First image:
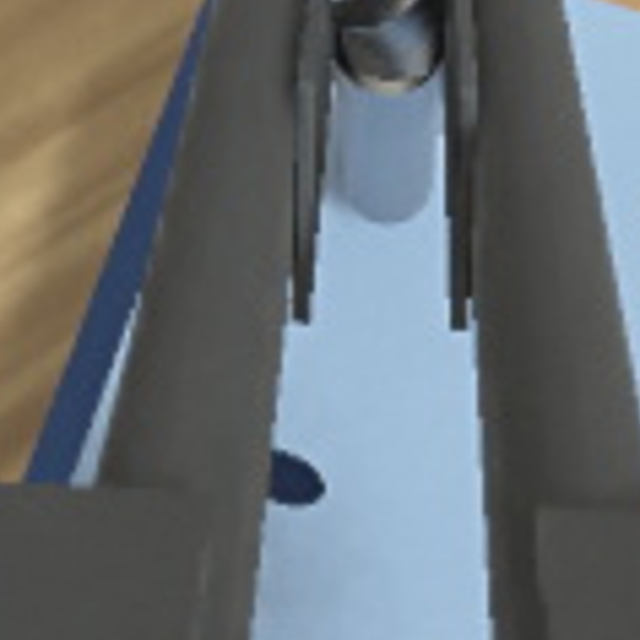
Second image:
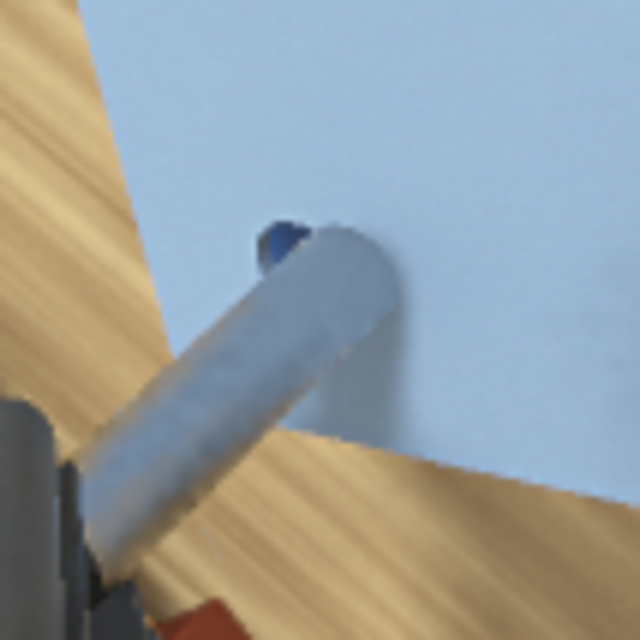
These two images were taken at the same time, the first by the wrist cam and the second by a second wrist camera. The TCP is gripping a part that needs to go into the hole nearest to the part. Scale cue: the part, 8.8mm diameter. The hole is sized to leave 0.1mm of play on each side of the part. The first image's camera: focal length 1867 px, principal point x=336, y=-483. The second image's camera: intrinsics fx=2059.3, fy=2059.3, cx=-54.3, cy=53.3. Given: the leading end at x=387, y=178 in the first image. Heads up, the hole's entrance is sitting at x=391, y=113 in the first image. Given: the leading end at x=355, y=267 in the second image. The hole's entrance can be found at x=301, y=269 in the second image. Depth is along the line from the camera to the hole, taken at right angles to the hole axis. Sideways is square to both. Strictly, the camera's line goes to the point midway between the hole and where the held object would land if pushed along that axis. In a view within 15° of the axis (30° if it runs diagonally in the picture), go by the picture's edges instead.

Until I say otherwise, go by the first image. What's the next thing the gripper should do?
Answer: Shift the part 6.3 mm away from the camera. Then push it straight in.
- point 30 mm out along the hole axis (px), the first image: x=394, y=3
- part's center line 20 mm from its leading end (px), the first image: x=387, y=116
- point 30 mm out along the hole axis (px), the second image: x=82, y=468
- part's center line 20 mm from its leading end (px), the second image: x=217, y=399
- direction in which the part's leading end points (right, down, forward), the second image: [0.64, -0.43, 0.64]
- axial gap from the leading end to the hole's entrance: 0.7 mm
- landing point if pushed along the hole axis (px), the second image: x=360, y=263
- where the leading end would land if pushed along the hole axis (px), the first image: x=387, y=180
